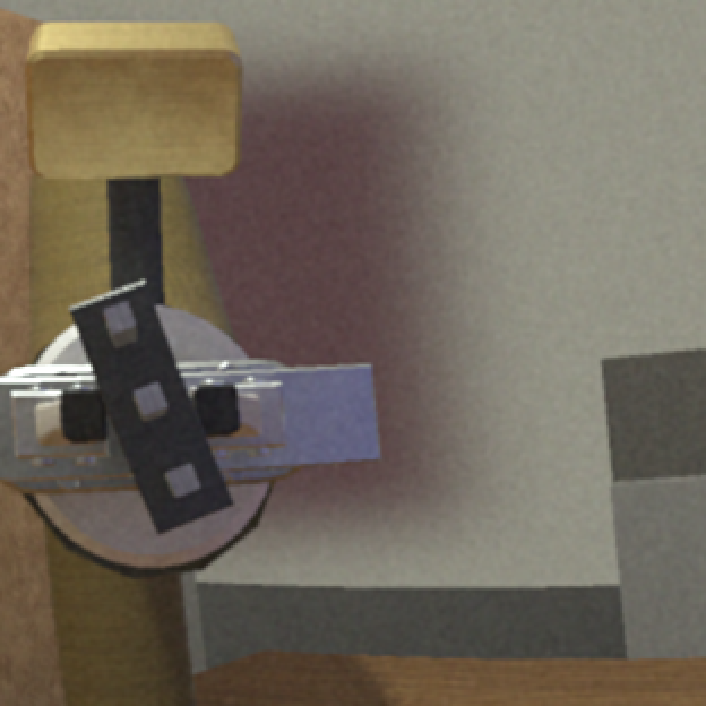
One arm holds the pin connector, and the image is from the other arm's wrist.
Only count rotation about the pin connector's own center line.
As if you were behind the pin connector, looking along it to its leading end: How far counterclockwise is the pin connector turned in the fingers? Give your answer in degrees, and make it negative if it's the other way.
-17.9
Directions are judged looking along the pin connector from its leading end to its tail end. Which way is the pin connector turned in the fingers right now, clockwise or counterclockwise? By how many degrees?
17.9° counterclockwise
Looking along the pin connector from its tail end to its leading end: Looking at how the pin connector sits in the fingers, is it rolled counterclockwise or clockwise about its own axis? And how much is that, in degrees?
17.9° clockwise
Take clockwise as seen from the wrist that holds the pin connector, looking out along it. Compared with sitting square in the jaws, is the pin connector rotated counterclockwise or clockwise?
clockwise
